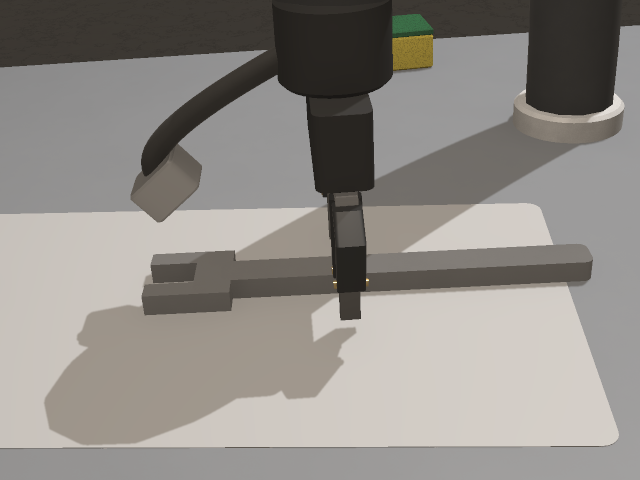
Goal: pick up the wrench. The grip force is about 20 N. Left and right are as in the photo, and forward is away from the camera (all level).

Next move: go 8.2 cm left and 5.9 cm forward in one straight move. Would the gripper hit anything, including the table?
Yes
